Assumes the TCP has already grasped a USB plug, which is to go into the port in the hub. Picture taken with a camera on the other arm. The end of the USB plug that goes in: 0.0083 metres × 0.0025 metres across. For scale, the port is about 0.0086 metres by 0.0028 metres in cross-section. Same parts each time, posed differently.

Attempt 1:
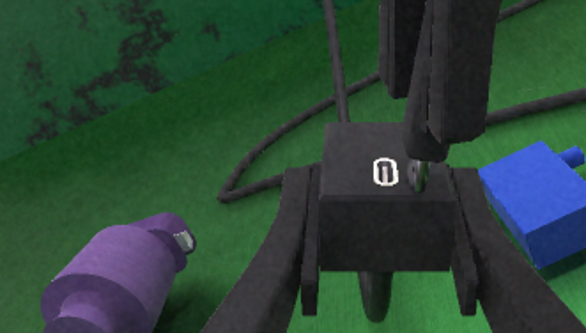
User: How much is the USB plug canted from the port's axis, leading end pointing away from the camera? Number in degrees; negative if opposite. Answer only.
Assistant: -1

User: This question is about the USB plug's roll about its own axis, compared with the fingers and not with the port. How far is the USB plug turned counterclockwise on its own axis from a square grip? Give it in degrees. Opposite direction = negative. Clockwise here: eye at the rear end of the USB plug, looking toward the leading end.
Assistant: -15

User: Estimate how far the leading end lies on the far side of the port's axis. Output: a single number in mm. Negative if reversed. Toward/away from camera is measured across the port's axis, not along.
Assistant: -3.7

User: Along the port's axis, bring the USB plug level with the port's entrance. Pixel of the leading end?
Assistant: (415, 183)

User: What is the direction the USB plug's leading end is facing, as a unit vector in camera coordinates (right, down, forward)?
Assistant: [-0.14, 0.89, 0.44]

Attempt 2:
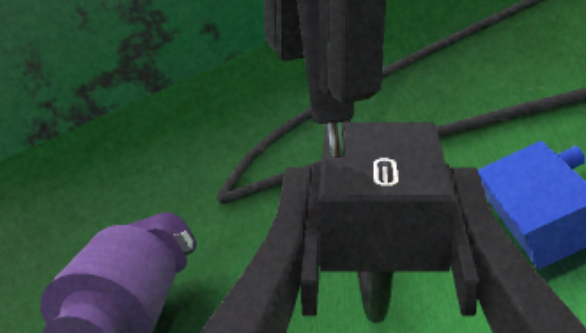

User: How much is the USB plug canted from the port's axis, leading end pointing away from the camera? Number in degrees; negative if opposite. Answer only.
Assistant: -6

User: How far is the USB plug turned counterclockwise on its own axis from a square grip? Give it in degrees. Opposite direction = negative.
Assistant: -31

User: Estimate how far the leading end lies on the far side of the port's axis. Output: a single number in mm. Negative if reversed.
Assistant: 0.6

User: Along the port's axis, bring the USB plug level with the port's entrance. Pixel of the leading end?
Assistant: (338, 169)

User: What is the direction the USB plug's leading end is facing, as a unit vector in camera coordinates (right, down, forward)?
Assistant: [0.10, 0.93, 0.35]

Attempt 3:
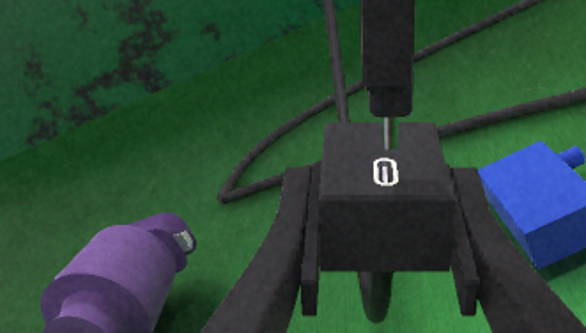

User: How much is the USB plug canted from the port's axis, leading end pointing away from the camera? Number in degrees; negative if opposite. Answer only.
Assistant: 0

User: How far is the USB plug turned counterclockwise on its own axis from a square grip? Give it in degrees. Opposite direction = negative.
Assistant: 0

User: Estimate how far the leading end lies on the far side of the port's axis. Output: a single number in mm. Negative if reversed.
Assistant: -1.7

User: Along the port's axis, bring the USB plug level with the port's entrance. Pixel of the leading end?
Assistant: (388, 176)

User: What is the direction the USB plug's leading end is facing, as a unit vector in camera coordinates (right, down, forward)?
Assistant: [0.02, 0.90, 0.44]

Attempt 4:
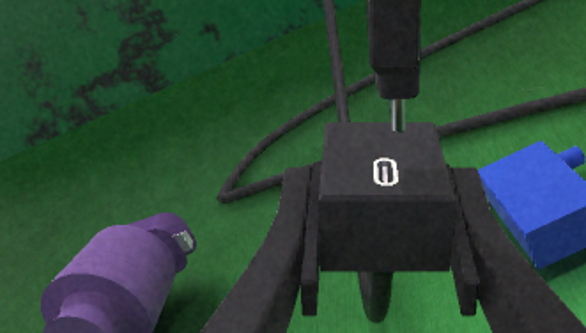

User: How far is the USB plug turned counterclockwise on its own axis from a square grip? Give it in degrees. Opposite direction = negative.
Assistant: 3

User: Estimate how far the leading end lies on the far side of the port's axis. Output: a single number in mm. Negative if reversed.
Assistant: 2.8

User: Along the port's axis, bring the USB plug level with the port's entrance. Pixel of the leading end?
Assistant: (395, 164)

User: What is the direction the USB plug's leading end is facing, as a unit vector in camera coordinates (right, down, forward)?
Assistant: [0.03, 0.90, 0.44]

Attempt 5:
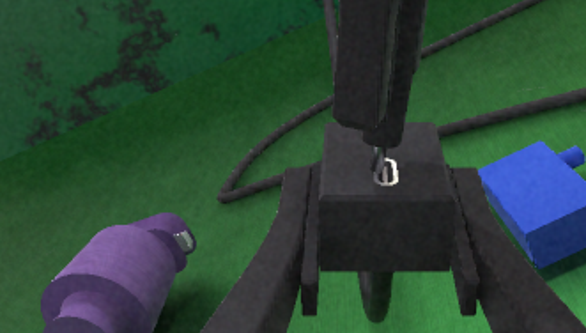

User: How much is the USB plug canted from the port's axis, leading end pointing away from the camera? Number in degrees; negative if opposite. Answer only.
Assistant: 8

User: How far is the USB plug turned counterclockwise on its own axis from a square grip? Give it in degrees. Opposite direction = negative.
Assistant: 13

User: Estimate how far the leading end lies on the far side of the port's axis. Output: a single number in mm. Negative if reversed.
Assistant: 2.7

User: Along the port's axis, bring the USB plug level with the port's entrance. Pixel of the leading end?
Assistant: (377, 164)

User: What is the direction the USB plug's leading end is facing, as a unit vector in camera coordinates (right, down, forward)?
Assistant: [-0.10, 0.82, 0.57]

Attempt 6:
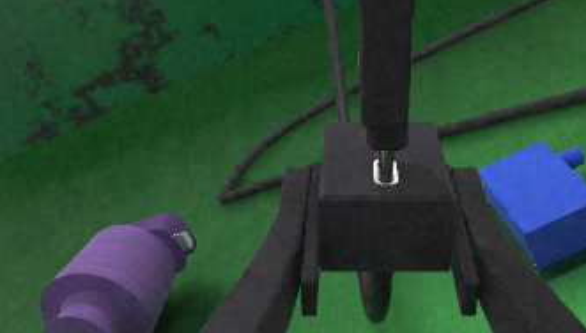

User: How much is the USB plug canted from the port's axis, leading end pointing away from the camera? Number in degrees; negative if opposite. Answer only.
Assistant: 0

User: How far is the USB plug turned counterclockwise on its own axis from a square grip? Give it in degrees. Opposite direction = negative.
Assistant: 0

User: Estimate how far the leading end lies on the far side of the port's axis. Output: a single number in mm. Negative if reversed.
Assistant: 0.0

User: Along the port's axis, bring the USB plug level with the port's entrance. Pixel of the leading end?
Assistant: (385, 171)

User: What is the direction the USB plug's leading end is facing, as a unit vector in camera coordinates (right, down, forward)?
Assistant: [0.00, 0.90, 0.44]

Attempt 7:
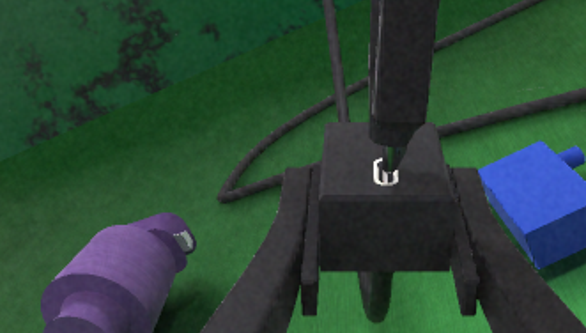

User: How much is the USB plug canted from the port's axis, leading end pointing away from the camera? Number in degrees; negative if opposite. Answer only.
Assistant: 10

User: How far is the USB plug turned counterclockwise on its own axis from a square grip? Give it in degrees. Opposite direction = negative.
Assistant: -23

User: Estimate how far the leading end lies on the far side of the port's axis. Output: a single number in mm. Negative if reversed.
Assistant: -0.3

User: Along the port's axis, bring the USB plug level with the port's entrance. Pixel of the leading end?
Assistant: (394, 172)

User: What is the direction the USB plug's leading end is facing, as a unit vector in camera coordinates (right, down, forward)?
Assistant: [0.00, 0.81, 0.58]

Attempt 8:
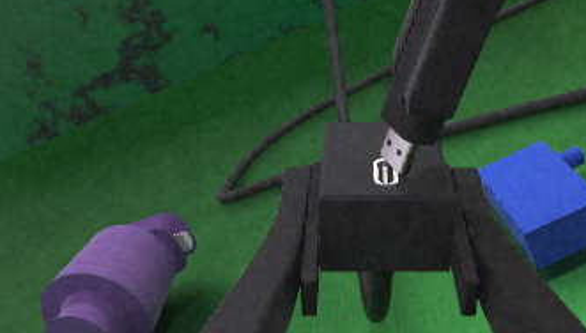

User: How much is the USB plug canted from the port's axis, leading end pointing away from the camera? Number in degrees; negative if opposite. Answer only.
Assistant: -4

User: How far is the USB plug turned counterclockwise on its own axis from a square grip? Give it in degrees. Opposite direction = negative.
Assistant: 25

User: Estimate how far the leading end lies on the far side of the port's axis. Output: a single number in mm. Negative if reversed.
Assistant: -1.7

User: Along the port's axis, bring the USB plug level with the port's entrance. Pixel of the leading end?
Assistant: (393, 176)

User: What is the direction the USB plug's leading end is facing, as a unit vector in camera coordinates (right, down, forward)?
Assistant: [-0.32, 0.87, 0.37]
